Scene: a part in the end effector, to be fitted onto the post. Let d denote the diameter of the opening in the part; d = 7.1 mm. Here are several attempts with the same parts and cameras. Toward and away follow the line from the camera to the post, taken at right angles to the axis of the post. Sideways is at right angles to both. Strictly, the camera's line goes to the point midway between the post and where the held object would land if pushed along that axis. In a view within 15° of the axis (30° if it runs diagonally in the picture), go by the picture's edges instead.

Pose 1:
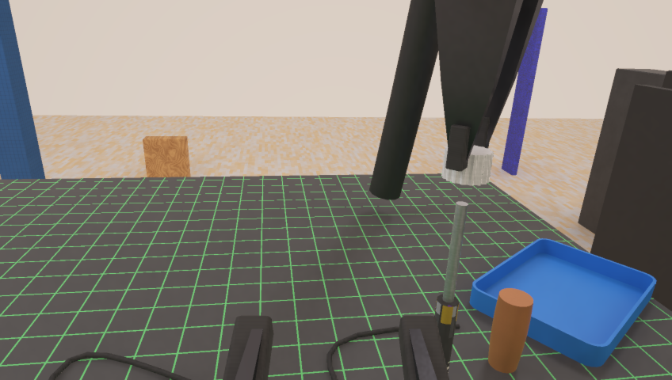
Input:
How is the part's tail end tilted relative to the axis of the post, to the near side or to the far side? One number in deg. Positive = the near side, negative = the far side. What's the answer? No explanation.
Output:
-2
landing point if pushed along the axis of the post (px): (461, 205)
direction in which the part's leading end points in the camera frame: [-0.04, 0.94, 0.32]

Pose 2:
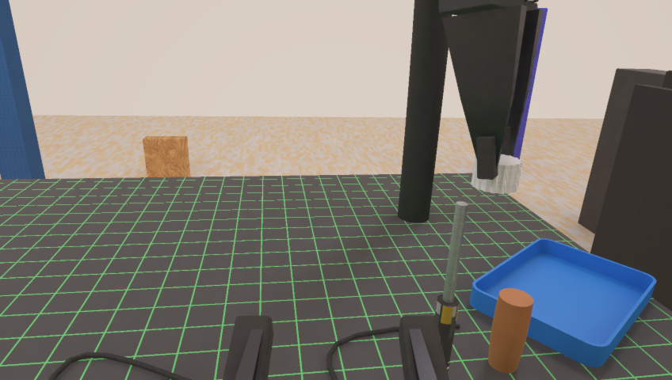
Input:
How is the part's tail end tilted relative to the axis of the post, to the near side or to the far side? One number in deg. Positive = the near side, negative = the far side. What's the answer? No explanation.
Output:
-1
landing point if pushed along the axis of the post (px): (491, 201)
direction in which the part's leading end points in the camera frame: [-0.03, 0.94, 0.34]

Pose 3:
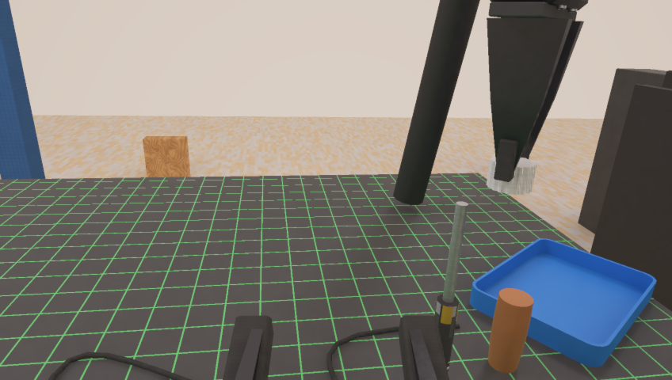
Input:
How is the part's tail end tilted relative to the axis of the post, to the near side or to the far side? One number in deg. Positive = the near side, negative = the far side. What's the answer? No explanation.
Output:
0
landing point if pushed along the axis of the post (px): (506, 196)
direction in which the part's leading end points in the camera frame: [-0.04, 0.94, 0.35]

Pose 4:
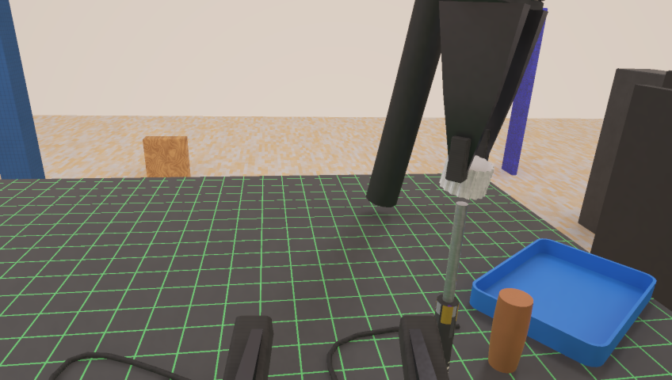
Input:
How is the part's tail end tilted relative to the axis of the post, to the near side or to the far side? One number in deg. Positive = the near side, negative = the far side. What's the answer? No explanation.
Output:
4
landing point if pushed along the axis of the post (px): (459, 206)
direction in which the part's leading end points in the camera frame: [-0.16, 0.88, 0.45]
